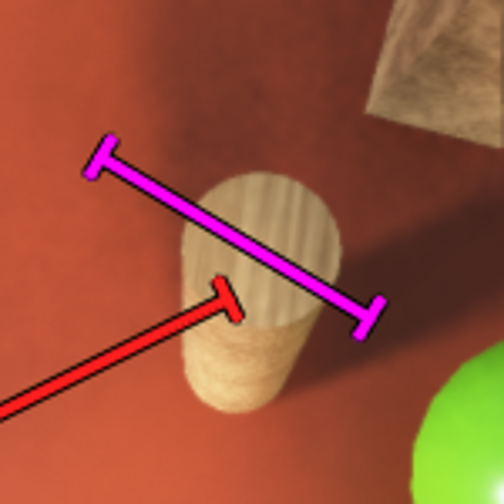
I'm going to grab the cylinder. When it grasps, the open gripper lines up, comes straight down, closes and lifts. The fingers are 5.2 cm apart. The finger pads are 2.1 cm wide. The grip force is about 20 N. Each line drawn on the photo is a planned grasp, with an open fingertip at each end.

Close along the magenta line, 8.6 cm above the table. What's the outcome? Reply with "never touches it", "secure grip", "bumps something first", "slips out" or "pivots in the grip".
secure grip
